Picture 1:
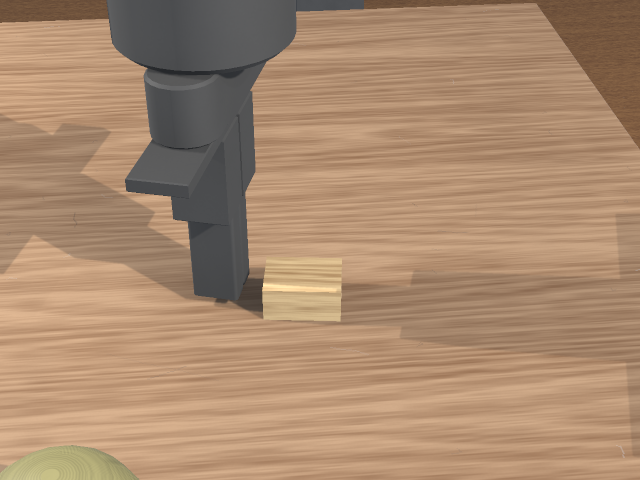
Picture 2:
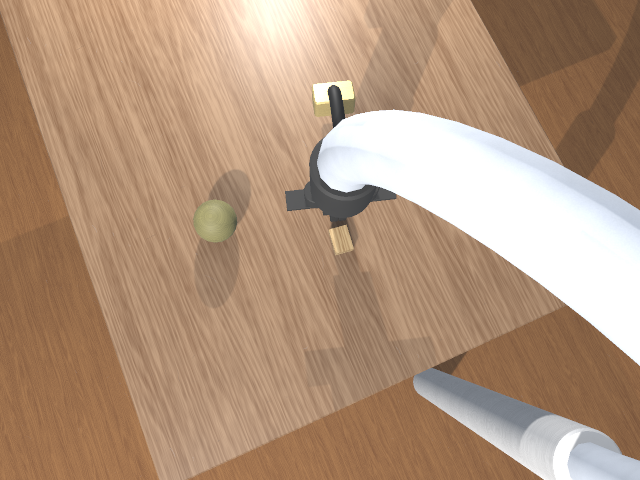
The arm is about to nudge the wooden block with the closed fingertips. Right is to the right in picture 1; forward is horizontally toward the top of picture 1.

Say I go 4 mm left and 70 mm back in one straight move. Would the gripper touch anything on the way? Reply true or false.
false
